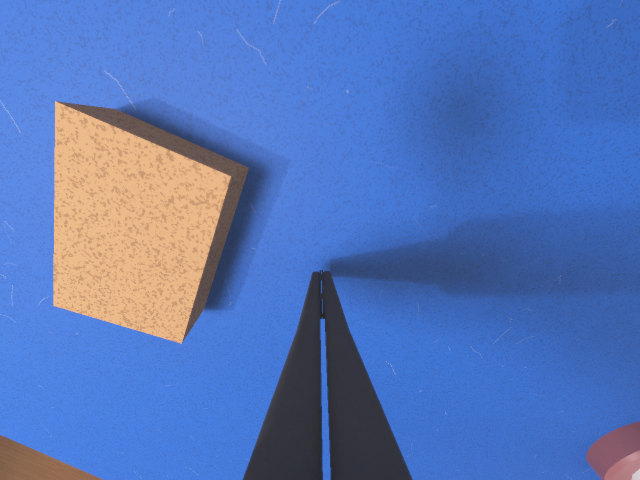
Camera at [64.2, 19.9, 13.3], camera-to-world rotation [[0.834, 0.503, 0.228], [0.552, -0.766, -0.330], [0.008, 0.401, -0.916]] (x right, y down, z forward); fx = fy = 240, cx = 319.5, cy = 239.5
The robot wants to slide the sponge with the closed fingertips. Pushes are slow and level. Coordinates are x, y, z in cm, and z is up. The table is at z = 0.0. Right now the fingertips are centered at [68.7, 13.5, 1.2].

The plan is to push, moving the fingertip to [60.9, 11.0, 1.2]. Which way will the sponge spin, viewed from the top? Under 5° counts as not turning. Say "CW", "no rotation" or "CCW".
no rotation

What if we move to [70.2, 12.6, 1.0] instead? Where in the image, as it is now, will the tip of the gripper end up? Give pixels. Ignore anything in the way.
[333, 298]
